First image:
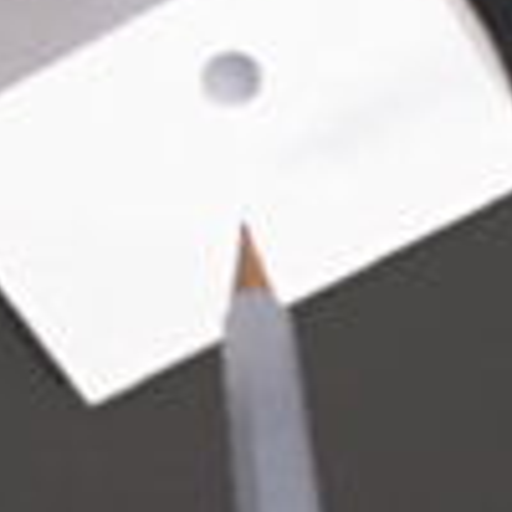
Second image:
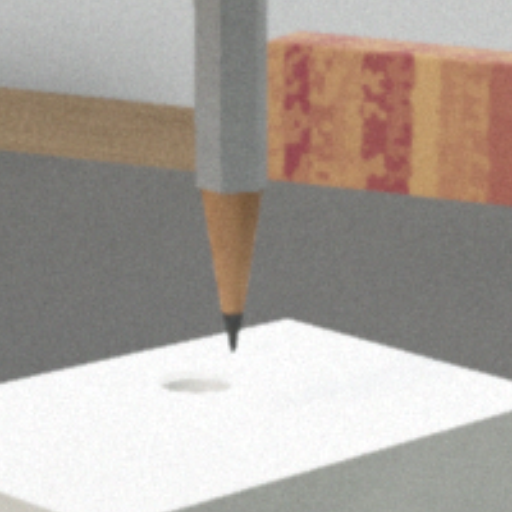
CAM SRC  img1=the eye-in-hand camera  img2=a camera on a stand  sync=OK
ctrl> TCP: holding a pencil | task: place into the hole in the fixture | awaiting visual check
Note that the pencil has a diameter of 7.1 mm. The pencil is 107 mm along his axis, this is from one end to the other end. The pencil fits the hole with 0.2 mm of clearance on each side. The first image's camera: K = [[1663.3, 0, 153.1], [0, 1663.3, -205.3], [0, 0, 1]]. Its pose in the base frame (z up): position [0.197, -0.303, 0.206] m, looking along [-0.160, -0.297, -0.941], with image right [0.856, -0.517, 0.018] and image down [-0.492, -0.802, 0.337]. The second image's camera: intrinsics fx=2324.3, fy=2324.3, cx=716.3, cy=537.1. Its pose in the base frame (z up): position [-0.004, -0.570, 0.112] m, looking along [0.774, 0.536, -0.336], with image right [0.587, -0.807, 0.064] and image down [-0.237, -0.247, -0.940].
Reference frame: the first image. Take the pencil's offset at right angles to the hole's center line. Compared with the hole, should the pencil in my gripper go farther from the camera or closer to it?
It should go closer to the camera.

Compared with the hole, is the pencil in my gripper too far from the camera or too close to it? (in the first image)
It's too far from the camera.
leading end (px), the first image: [243, 220]
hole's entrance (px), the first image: [232, 82]
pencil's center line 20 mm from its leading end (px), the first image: [257, 336]
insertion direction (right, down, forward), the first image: [-0.02, -0.34, 0.94]
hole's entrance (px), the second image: [196, 381]
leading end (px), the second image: [233, 352]
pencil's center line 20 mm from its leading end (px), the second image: [231, 153]
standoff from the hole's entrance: 6.9 mm
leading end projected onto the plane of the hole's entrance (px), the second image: [233, 418]
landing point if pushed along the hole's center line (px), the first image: [239, 185]

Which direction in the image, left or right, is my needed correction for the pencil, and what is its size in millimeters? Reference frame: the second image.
Left, 3.7 mm

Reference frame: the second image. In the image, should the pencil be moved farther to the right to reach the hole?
No
